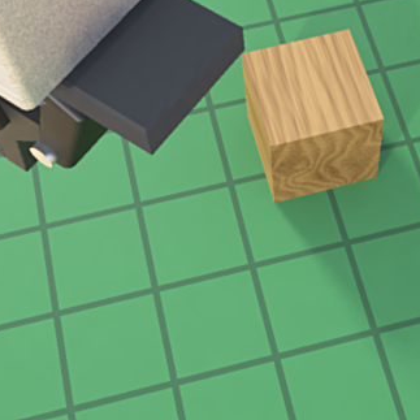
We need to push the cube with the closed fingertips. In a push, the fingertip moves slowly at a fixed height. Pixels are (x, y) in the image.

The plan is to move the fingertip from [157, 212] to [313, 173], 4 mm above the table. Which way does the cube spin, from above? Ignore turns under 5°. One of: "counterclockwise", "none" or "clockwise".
counterclockwise
